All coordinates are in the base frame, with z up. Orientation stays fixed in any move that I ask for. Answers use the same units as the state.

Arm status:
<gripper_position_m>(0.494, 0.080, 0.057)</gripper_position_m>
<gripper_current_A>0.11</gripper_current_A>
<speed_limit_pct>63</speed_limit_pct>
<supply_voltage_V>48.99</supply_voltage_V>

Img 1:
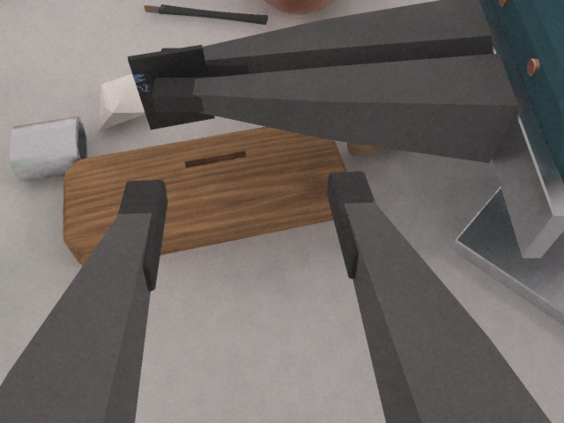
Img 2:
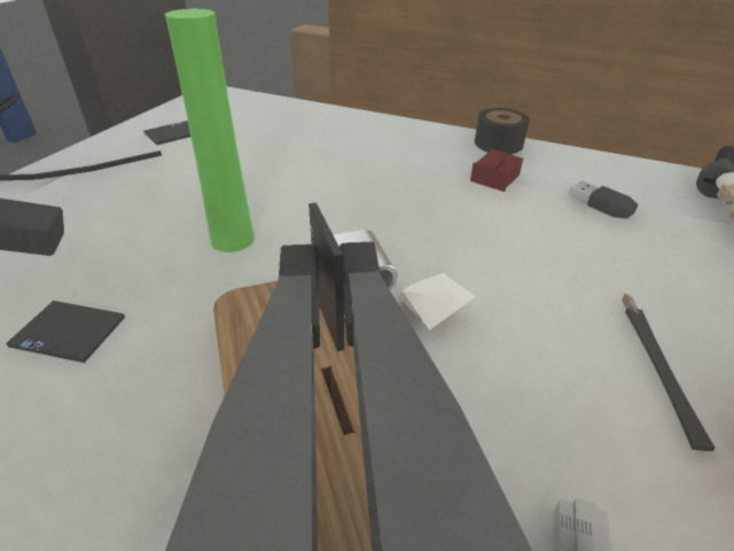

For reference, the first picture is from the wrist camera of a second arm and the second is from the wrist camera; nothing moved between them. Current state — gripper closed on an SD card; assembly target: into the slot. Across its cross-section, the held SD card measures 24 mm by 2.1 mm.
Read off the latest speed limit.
63%
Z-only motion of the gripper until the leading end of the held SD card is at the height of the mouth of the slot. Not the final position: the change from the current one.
(0.000, 0.000, -0.023)
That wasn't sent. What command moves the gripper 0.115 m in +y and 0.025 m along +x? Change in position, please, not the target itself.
(0.025, 0.115, 0.000)
